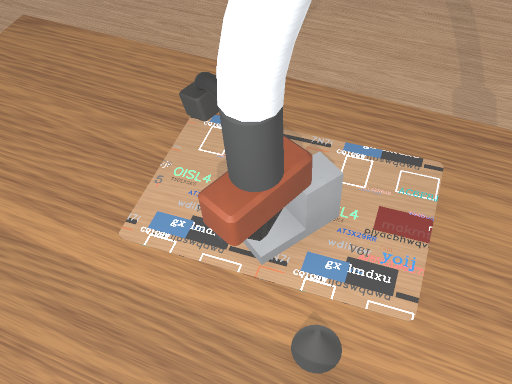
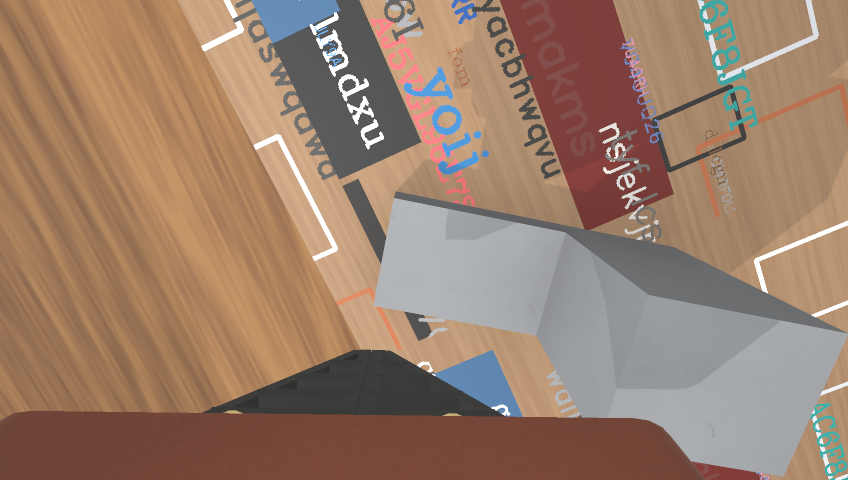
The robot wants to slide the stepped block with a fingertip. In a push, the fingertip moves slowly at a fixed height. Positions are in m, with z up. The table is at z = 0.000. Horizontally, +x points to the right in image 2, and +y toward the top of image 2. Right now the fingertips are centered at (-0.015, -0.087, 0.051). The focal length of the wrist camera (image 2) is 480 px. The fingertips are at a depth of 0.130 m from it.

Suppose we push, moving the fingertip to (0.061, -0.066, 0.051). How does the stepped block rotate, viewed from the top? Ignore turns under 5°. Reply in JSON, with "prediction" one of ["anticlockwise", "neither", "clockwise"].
{"prediction": "clockwise"}

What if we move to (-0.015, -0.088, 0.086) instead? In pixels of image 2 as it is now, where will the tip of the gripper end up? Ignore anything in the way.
(357, 447)

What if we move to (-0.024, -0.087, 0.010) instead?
(356, 302)

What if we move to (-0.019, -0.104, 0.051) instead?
(359, 413)
